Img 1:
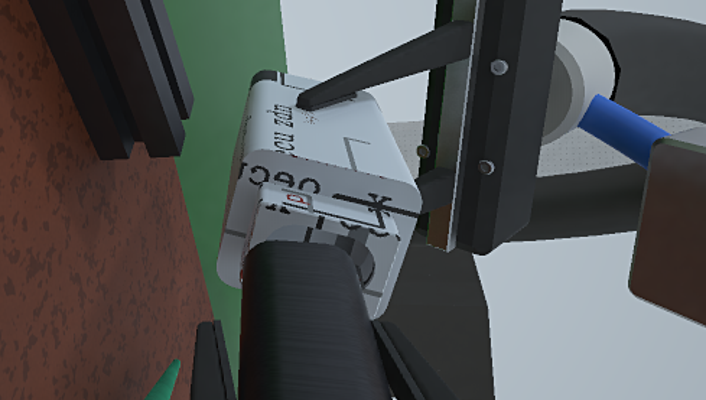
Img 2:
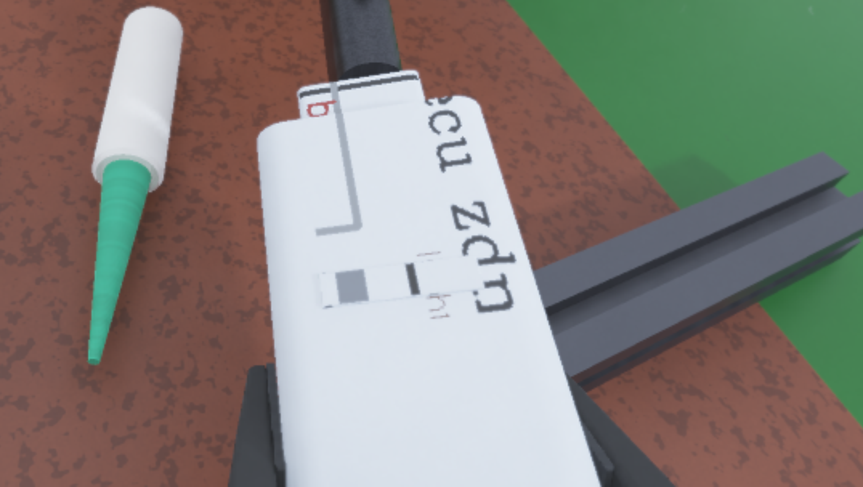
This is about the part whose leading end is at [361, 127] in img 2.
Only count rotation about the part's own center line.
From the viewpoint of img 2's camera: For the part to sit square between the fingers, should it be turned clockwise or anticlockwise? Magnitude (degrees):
10.9° clockwise

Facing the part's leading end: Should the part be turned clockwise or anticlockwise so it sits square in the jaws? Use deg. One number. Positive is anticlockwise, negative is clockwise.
10.9

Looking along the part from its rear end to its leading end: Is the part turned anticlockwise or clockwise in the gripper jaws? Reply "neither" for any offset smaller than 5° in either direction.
Anticlockwise

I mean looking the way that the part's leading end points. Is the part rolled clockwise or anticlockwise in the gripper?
Anticlockwise
